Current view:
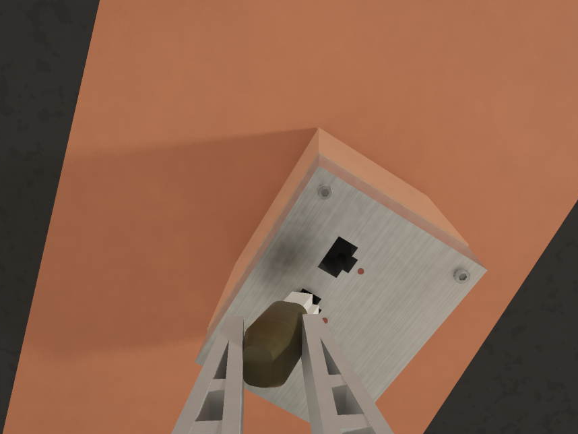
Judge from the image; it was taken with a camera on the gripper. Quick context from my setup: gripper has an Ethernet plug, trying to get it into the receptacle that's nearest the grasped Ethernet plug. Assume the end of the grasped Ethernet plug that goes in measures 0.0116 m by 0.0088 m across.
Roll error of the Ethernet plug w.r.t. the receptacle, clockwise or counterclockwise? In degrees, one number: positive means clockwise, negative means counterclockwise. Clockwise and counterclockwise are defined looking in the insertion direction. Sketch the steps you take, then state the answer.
Across its tip, its midline runs from (288, 308) to (315, 311)
Matched to the receptacle, that would run from (290, 301) to (313, 318)
So it's rolled about 30° counterclockwise
Final answer: -30
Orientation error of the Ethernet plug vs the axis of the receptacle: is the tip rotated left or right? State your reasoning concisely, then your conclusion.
Tip at (301, 309)
30 mm back along its center line: (271, 349)
If it were straight, that would be at (297, 367)
The difference has a component of 27.6 px left
At about 3.92 px/mm, that's 27.6 / 3.92 = 7.0 mm
Its rear end leans asin(7.0 / 30) = 13° that way, so its tip points right
Final answer: Right
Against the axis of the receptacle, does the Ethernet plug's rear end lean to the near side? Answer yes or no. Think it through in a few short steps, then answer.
Tip at (301, 309)
30 mm back along its center line: (271, 349)
If it were straight, that would be at (297, 367)
The difference has a component of 12.9 px to the near side
At about 3.32 px/mm, that's 12.9 / 3.32 = 3.9 mm
Its rear end leans asin(3.9 / 30) = 7° that way, so its tip points to the far side
Final answer: Yes
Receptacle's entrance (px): (302, 307)
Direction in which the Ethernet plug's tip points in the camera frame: [0.28, -0.20, 0.94]
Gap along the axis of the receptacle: 1.6 mm
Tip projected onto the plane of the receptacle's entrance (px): (301, 307)
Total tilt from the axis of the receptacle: 16 degrees
